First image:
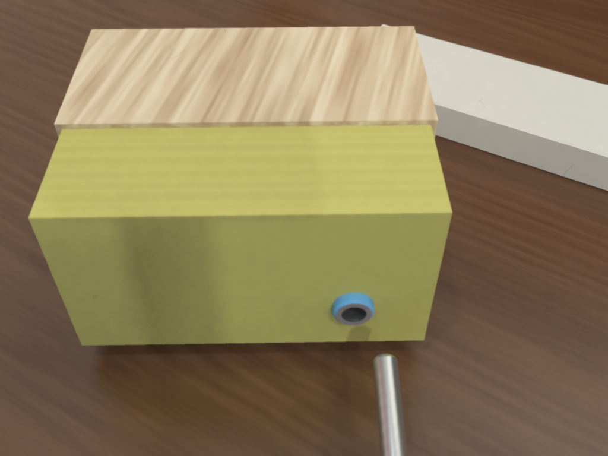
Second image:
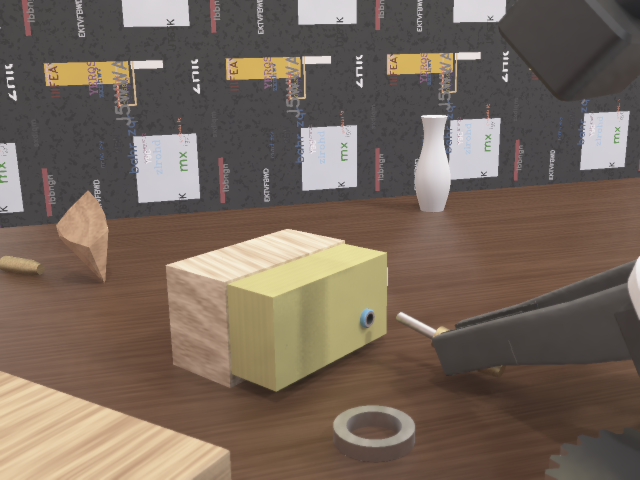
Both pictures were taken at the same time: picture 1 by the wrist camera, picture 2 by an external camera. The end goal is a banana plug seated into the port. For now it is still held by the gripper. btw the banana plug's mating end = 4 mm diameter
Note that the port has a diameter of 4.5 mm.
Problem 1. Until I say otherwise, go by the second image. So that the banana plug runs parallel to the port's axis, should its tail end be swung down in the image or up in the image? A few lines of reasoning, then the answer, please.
Tip at [398, 316]
30 mm back along its center line: [465, 351]
If it were straight, that would be at [467, 334]
The difference has a component of 16.7 px down in the image
At about 2.79 px/mm, that's 16.7 / 2.79 = 6.0 mm
Its tail end leans asin(6.0 / 30) = 12° that way, so its tip points up in the image
Answer: Up
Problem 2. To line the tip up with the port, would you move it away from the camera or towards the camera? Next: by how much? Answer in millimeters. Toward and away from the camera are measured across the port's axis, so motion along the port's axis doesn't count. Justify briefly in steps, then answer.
The second image: tip at [398, 316], port at [369, 318]
The first image: tip at [384, 357], port at [353, 314]
Let g be the gap along the axis, d the offset away from the second image's camera, and s the offset downward in the second image
s ≈ -4.0 mm
In the second image it looks 10.2 mm out along the axis: 0.83 g + 0.55 d = 10.2
In the first image it looks 4.4 mm across the axis (right is positive): 0.85 d - 0.52 s = 4.4
Solving: g = 10.5 mm, d = 2.7 mm
Answer: 2.7 mm towards
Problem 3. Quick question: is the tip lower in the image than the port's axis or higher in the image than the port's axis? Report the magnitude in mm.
4.0 mm higher
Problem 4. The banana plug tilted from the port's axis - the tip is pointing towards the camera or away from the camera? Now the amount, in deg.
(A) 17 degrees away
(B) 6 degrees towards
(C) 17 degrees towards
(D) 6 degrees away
B
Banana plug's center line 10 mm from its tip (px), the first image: [390, 418]
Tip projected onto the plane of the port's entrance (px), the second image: [376, 310]
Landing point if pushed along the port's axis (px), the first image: [378, 305]
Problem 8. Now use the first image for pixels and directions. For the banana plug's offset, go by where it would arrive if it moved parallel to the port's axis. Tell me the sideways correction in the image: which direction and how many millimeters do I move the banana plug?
Left, 4.5 mm
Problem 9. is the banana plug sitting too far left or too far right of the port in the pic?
too far right
